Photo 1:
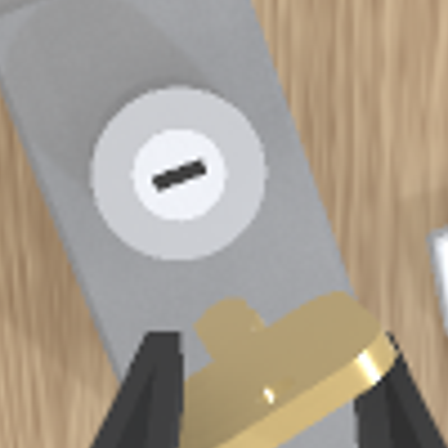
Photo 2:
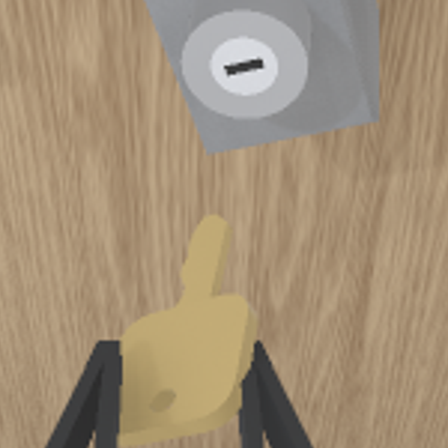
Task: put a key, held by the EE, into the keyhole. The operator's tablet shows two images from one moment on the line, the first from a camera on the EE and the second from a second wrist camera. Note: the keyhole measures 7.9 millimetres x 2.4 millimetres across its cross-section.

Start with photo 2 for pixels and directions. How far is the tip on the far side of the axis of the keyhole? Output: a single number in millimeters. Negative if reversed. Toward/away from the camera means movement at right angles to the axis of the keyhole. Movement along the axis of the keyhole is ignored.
-6.7

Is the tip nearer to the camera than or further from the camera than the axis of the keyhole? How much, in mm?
nearer, 6.7 mm

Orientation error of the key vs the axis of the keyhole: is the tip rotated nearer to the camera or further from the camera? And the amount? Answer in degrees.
nearer, 1 degree

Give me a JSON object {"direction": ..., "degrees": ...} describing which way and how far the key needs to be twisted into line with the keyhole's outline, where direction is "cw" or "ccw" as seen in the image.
{"direction": "cw", "degrees": 11}

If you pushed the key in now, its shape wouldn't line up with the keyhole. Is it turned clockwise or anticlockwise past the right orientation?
It's turned anticlockwise past it.

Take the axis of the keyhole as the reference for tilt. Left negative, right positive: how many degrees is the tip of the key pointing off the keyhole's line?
3°

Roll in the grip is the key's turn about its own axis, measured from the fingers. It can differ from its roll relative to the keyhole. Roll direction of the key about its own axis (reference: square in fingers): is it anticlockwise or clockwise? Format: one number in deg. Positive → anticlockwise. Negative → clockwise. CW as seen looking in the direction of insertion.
31
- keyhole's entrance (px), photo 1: (179,175)
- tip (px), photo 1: (221,309)
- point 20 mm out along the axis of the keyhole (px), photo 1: (190,200)
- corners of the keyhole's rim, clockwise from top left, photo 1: (151,177), (201,158), (207,173), (156,192)
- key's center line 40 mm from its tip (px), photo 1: (288,408)
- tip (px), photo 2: (212,219)
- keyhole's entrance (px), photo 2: (244,66)
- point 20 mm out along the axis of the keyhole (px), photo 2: (234,128)
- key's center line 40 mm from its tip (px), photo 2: (166,416)
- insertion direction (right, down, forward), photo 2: [0.13, -0.74, 0.66]
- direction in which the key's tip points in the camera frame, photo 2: [0.18, -0.75, 0.64]
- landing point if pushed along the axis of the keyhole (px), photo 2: (242,37)
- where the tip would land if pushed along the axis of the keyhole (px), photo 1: (184,220)

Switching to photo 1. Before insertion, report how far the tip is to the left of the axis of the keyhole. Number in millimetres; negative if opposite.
-0.7

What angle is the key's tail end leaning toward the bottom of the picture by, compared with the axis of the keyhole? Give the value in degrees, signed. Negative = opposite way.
-1
